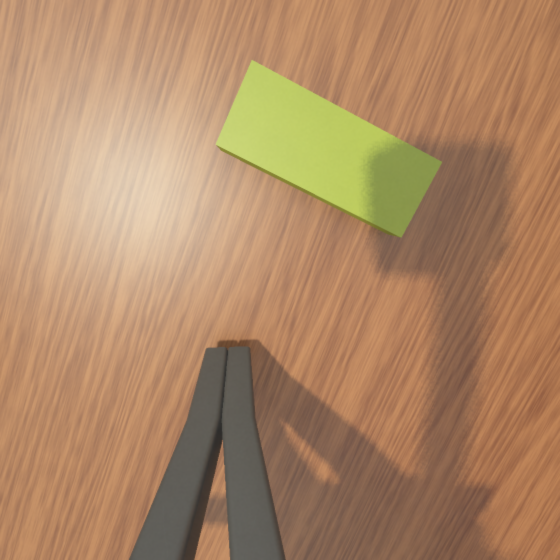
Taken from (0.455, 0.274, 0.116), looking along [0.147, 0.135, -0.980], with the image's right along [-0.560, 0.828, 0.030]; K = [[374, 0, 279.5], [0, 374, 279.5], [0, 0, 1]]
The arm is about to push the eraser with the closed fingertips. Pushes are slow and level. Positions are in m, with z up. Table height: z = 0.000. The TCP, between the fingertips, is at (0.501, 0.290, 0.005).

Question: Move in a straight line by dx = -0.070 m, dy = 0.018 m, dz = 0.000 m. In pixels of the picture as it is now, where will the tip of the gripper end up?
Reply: (409, 200)

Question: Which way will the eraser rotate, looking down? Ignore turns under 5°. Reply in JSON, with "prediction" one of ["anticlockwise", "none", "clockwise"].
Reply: {"prediction": "anticlockwise"}
